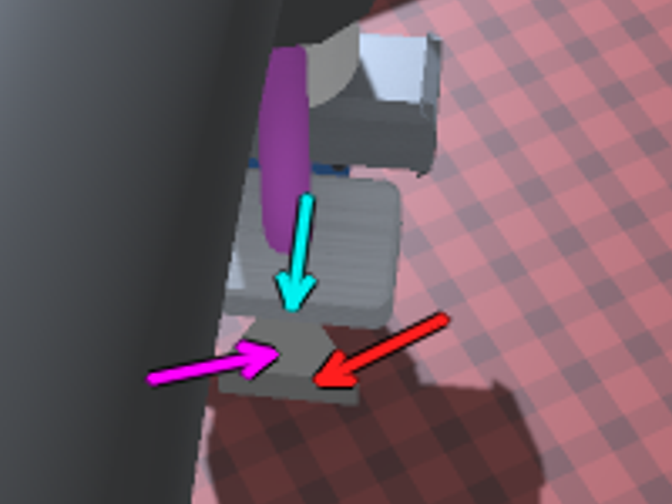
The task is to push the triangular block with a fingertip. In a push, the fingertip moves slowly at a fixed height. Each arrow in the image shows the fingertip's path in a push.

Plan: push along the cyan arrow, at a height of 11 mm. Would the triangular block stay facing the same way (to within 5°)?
Yes
